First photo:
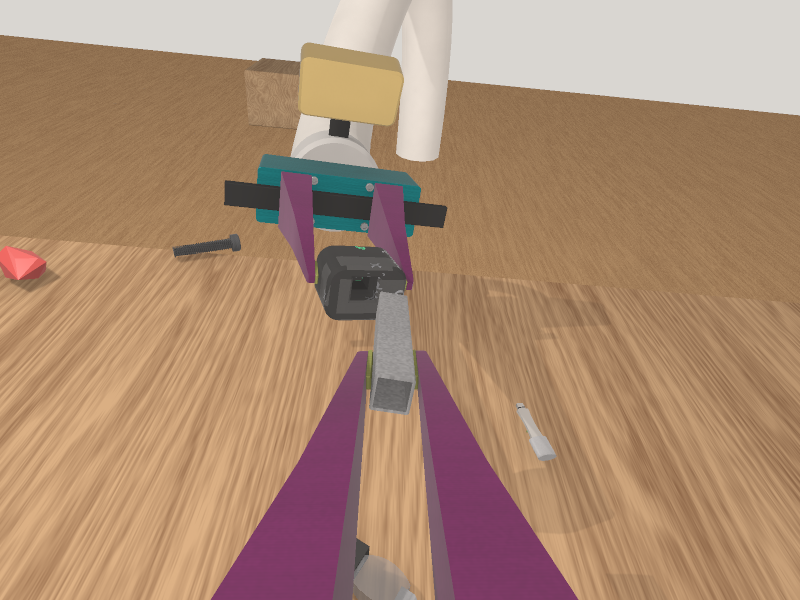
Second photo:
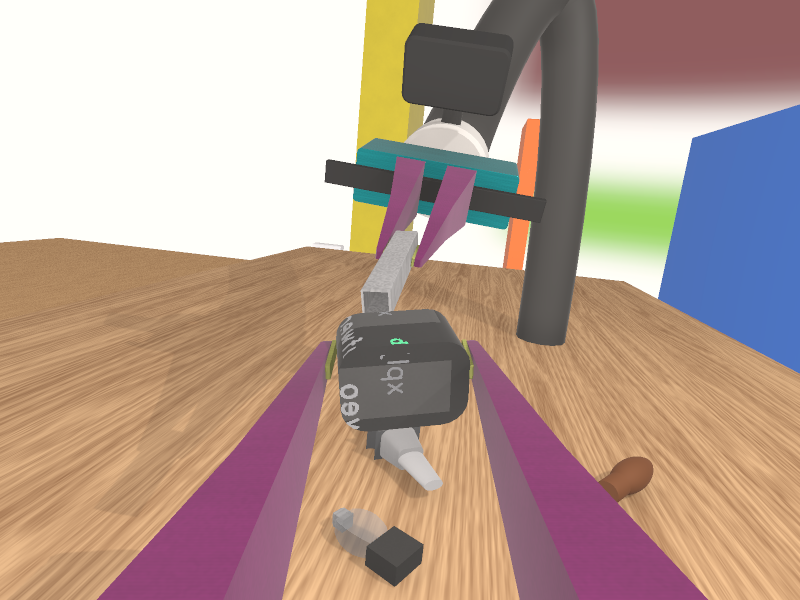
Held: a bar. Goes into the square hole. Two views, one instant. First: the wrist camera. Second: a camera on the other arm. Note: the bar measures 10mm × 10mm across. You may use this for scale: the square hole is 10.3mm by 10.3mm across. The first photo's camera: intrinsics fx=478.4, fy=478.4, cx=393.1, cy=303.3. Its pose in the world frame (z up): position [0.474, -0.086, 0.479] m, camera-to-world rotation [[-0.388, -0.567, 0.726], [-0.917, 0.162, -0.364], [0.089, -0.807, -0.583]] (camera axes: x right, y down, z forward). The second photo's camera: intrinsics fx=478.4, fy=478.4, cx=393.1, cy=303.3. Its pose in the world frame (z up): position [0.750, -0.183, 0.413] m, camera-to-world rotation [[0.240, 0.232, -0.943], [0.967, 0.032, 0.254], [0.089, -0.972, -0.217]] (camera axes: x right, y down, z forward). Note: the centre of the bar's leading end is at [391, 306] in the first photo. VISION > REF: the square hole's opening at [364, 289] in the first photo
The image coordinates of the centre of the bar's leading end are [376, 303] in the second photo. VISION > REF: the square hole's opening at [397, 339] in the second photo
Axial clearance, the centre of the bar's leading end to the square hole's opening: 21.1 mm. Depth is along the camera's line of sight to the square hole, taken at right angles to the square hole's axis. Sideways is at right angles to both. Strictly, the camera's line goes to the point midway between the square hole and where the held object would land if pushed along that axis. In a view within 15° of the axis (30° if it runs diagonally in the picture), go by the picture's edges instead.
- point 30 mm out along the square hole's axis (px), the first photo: [387, 327]
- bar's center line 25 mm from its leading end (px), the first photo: [391, 334]
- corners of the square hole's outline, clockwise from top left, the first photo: [353, 277], [378, 277], [374, 301], [350, 301]
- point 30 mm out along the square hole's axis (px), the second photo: [384, 302]
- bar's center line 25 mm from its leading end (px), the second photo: [390, 273]
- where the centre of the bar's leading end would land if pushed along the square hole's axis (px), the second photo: [383, 329]
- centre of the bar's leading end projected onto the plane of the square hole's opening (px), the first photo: [375, 281]
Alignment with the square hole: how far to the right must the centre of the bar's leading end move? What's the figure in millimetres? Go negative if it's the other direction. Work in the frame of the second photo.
3
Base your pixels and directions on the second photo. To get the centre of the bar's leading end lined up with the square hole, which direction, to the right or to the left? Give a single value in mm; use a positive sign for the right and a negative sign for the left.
3
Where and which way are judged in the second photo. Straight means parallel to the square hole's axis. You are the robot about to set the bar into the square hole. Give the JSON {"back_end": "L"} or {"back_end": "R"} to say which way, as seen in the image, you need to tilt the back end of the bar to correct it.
{"back_end": "L"}
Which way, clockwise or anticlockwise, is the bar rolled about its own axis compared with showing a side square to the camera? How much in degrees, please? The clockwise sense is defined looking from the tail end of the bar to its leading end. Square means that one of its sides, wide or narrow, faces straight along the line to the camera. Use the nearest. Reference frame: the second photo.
clockwise, 27 degrees
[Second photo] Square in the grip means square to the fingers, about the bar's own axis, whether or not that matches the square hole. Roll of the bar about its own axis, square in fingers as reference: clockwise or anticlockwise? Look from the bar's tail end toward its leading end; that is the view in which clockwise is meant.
clockwise
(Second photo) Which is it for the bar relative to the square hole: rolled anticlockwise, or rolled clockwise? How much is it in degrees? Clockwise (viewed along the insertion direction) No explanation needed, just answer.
clockwise, 2 degrees
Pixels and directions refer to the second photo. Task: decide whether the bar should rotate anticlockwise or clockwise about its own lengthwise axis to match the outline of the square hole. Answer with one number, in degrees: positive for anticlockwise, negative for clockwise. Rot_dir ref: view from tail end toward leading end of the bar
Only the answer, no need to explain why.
2
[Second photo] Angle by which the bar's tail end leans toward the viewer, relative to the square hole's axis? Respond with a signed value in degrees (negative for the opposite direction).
0
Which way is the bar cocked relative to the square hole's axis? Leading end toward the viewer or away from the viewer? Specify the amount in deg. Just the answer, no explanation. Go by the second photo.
0 degrees
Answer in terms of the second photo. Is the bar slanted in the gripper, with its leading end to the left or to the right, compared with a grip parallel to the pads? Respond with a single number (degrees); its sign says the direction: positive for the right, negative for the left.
0
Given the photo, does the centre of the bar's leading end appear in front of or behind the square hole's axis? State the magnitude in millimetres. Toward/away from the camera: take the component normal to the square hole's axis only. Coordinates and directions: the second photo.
in front, 4 mm
